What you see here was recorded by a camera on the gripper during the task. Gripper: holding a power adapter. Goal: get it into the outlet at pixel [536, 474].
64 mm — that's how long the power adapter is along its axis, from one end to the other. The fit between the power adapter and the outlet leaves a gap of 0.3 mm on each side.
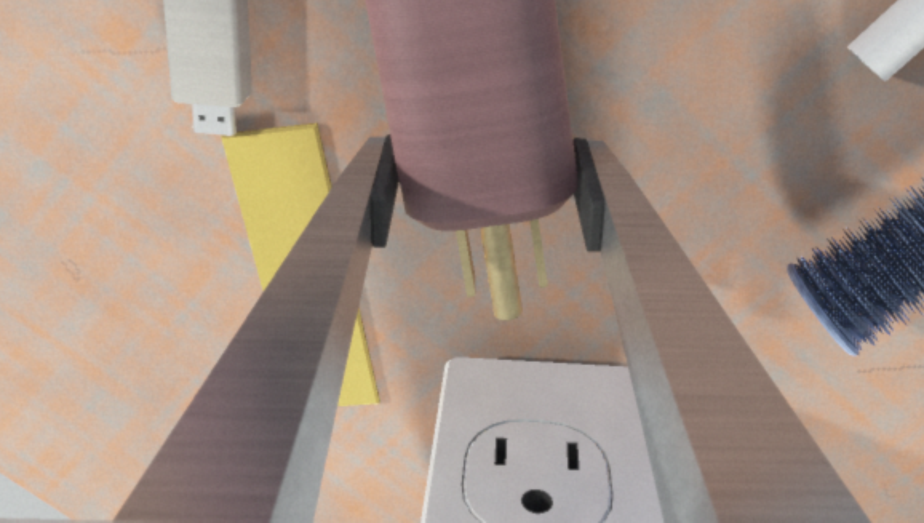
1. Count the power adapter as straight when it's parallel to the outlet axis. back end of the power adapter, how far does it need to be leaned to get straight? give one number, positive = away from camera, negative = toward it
-5°
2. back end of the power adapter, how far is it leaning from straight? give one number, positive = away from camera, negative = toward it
+5°
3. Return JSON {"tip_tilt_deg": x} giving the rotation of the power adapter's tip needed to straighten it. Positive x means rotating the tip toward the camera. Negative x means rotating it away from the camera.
{"tip_tilt_deg": -5}
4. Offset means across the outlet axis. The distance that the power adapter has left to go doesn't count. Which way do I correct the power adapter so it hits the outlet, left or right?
right
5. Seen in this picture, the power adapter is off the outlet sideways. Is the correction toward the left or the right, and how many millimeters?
Toward the right, 6.4 mm
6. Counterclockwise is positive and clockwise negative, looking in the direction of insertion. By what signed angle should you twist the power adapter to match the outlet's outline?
-3°
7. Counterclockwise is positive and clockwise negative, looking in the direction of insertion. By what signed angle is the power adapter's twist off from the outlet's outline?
+3°
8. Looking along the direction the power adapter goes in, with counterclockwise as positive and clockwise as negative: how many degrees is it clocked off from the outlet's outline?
3°
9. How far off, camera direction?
11.2 mm too far from the camera.
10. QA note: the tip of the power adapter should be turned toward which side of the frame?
Left
